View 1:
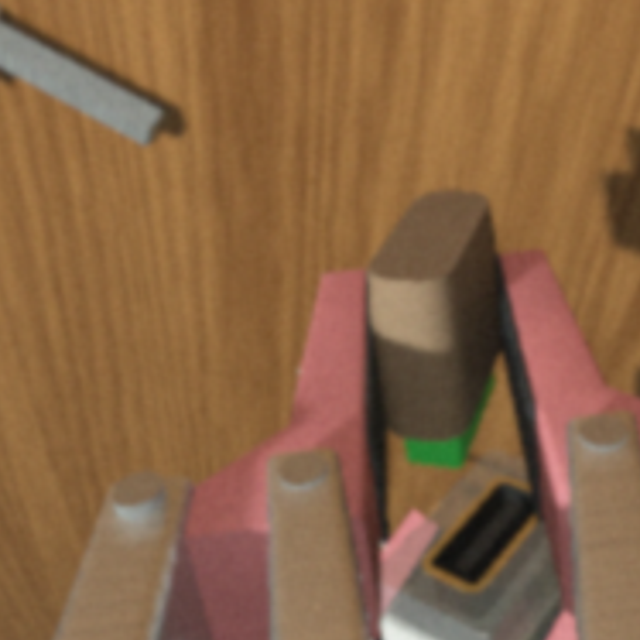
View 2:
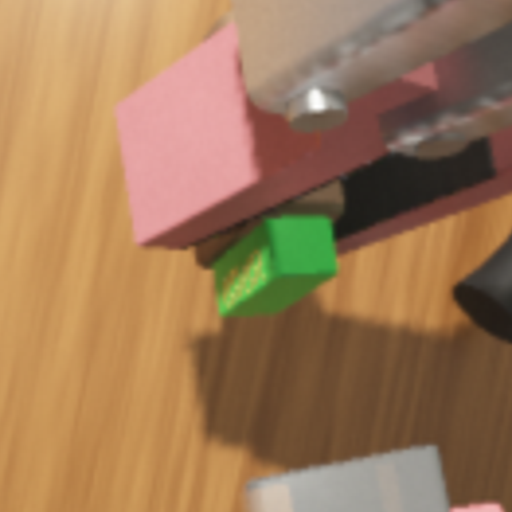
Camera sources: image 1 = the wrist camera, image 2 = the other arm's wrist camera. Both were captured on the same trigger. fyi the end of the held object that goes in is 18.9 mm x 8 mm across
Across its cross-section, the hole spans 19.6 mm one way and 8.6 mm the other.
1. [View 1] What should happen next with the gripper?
Twist the held object 20 degrees clockwise, as seen from its rear end. Shift the held object 3.1 mm to the right. Then guide it straight in.
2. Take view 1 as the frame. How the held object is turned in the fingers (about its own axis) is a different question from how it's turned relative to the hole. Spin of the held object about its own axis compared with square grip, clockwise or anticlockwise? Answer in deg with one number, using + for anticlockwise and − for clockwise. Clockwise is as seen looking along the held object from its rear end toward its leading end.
-20
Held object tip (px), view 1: (453, 420)
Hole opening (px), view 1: (489, 530)
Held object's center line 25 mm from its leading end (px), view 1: (435, 264)
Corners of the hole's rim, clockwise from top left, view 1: (501, 479), (548, 498), (475, 588), (426, 564)
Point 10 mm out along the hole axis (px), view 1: (482, 477)
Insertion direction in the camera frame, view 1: [0.10, 0.91, 0.40]
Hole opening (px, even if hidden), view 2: (328, 470)
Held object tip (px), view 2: (277, 297)
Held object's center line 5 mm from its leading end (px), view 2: (269, 255)
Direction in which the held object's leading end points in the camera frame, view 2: [0.18, 0.98, -0.09]
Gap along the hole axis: 20.9 mm
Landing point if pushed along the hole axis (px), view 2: (310, 473)
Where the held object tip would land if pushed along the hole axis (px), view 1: (468, 534)
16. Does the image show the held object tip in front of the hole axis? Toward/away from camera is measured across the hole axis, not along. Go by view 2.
Yes
